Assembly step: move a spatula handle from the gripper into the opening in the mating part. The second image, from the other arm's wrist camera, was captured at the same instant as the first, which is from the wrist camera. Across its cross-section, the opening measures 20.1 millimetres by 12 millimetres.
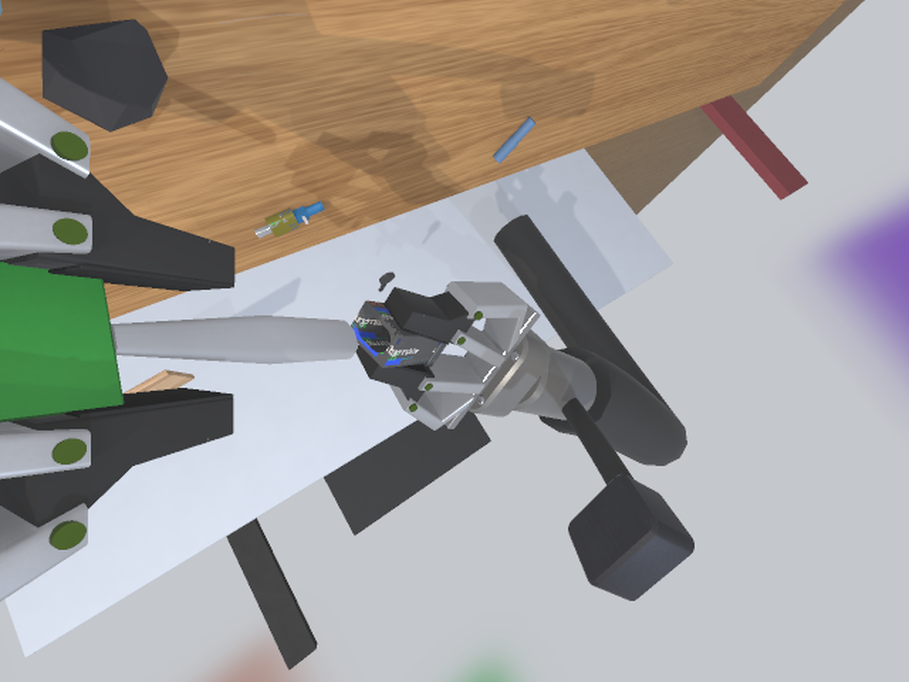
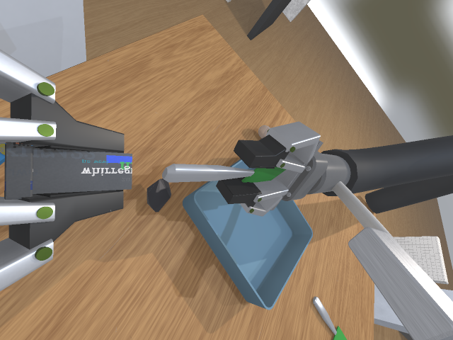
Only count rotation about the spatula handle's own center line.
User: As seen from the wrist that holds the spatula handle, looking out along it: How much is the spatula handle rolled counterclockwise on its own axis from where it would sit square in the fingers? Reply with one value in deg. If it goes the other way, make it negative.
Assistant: +19.8

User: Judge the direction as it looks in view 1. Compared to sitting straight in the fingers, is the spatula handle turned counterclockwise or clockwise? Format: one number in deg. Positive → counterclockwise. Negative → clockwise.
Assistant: +19.8

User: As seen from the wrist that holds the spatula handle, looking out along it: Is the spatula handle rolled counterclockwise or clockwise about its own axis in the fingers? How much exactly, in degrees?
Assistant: Counterclockwise, 19.8°
